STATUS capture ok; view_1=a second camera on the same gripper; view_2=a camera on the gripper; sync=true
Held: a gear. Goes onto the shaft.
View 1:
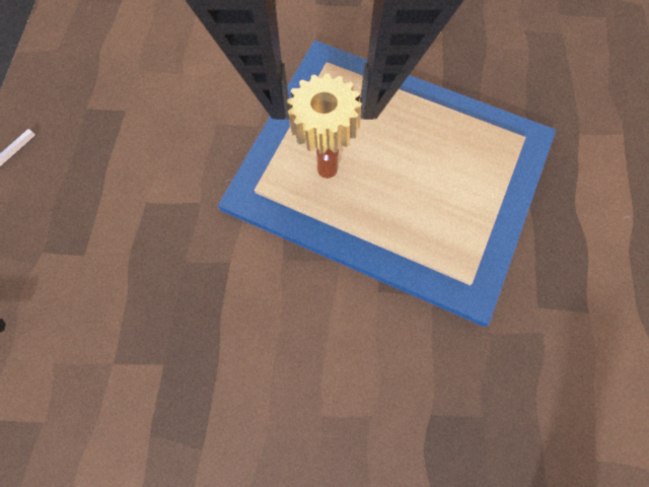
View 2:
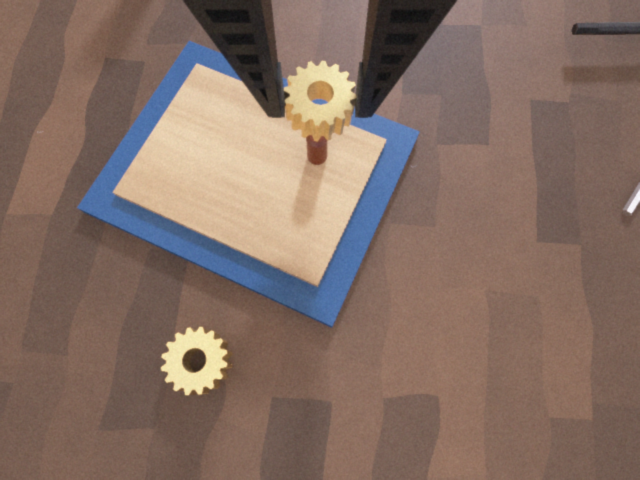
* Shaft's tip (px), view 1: (327, 148)
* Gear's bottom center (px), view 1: (325, 124)
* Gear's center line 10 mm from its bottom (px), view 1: (324, 105)
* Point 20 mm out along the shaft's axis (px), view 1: (327, 118)
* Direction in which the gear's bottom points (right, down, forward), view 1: [0.04, 0.39, 0.92]
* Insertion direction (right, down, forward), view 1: [0.00, 0.33, 0.94]
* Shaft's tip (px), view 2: (316, 135)
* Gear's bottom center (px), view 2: (319, 110)
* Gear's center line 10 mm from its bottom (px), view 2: (320, 95)
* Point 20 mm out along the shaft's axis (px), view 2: (316, 106)
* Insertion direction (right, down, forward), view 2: [0.00, 0.30, 0.95]
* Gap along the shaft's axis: 17.1 mm
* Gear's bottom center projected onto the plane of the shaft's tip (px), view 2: (319, 134)
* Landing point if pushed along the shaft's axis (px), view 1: (325, 149)
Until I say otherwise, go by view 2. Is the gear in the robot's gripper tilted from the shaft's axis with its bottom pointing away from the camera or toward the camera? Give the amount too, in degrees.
Away, 4°
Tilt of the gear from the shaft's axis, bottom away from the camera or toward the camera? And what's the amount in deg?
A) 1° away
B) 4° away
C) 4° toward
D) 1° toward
B
